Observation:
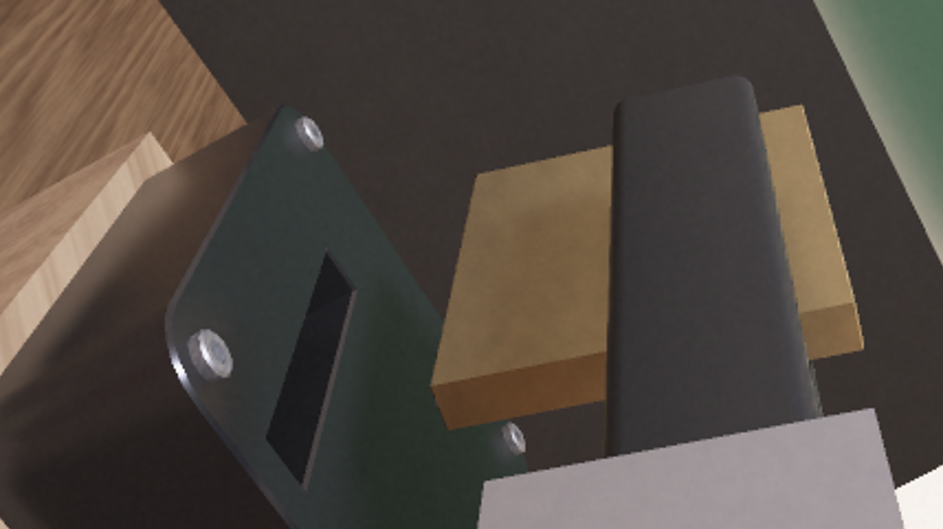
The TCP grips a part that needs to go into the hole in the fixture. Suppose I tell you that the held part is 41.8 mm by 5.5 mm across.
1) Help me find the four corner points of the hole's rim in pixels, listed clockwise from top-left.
[328, 250], [355, 288], [304, 487], [268, 439]
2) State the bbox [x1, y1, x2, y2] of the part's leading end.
[428, 174, 488, 430]
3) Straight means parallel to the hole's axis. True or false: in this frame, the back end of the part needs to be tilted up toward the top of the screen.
True
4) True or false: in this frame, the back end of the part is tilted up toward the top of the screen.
False
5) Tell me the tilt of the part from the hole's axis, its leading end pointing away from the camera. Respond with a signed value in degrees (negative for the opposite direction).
1
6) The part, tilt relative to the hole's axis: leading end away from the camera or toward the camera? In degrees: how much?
Away, 1°
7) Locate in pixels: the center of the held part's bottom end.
[462, 287]
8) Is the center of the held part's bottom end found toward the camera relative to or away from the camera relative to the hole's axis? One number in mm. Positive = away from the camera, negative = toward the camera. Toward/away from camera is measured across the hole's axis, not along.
6.4
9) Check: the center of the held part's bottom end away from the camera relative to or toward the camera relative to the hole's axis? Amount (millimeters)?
Away, 6.4 mm
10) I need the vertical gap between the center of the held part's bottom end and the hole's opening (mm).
15.5 mm
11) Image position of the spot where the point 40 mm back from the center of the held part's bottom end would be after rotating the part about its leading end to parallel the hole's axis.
[784, 116]
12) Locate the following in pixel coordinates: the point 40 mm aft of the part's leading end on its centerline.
[820, 213]
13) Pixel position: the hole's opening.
[318, 352]
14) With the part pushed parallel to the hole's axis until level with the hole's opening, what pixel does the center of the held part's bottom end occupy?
[341, 351]
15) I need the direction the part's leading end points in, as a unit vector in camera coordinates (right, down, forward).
[-0.97, 0.21, 0.11]
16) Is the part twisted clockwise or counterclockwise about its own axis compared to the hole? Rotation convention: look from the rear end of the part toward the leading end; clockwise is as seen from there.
Counterclockwise
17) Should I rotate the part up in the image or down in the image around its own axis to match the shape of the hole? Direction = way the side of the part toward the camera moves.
Up
